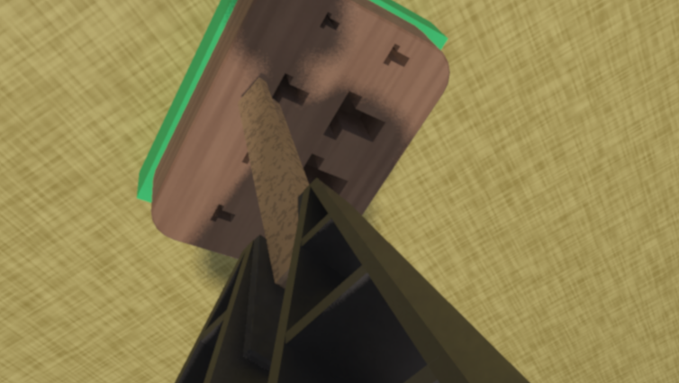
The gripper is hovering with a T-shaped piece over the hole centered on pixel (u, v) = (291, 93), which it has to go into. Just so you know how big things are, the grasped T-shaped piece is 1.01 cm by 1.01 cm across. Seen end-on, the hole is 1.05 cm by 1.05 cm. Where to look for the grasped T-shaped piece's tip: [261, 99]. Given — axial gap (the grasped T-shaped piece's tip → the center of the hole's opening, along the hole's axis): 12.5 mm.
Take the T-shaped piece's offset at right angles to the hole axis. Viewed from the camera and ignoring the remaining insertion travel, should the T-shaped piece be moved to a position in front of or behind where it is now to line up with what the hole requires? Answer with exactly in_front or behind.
behind
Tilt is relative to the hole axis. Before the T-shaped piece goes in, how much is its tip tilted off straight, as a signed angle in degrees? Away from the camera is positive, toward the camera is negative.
+3.5°
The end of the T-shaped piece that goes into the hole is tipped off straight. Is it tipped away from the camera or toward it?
away
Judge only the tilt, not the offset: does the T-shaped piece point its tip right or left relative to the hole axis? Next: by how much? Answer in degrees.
1.0° left
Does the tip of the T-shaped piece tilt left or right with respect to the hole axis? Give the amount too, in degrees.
1.0° left
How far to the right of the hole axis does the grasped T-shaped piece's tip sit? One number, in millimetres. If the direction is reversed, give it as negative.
-9.5
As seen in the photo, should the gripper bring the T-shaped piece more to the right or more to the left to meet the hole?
It should bring it more to the right.
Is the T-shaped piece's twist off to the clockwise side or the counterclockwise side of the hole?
clockwise
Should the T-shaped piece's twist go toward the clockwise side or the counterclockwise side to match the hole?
counterclockwise
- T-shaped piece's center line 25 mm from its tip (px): [271, 133]
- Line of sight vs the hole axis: 25.4°
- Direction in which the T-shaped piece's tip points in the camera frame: [-0.22, -0.48, 0.85]
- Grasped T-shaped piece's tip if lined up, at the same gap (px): [297, 110]
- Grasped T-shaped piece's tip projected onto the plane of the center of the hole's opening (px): [257, 82]
